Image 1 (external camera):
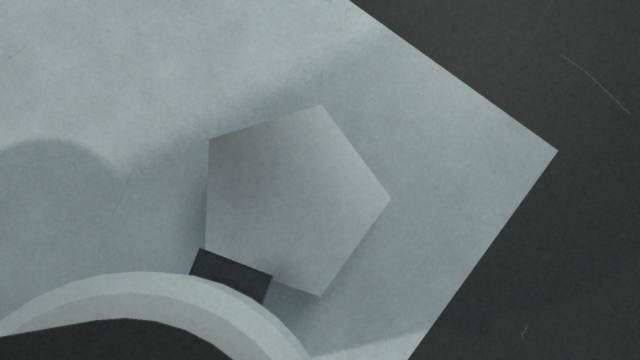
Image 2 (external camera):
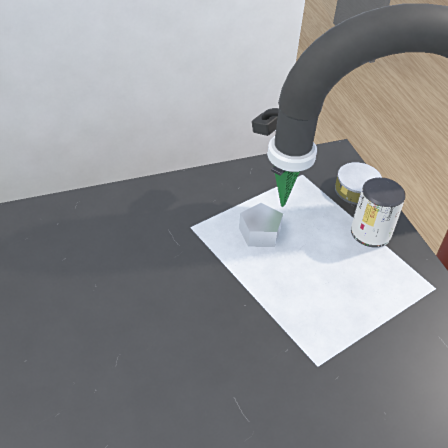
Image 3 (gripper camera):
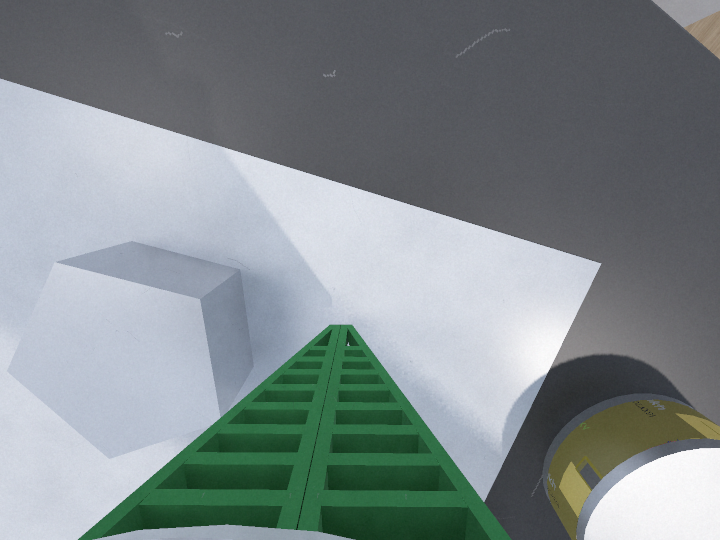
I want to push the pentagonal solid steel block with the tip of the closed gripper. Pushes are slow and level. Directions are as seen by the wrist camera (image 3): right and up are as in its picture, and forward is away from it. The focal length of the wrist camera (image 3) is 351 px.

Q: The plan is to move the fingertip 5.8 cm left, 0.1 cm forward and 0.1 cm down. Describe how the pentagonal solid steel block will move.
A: It slides along with almost no turn.

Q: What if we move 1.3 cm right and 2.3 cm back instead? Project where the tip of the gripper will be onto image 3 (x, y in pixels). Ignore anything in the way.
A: (373, 340)

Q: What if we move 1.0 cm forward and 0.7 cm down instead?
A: (342, 342)
